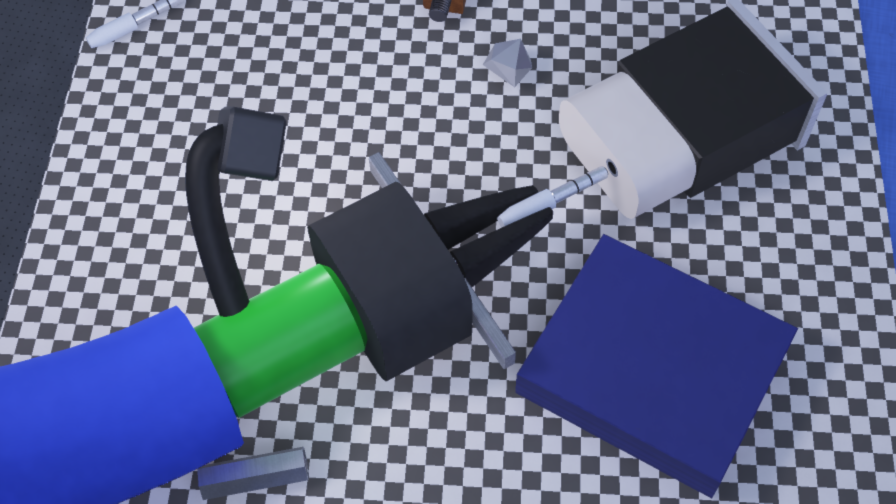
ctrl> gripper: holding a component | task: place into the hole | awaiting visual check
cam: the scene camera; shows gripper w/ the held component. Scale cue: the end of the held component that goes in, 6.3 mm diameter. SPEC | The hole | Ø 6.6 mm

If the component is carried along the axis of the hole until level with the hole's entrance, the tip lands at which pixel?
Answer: (612, 167)

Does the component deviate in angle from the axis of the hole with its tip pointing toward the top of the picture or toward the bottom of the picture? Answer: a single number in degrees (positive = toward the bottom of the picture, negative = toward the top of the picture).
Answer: 1

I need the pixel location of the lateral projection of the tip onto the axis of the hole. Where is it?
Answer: (605, 171)

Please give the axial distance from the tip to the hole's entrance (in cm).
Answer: 0.36

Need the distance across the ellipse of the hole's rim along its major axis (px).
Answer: 14

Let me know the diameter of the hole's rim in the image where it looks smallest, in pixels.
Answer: 6

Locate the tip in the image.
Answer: (605, 171)

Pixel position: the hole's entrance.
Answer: (612, 167)

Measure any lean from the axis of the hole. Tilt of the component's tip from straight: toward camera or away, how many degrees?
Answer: Away, 2°
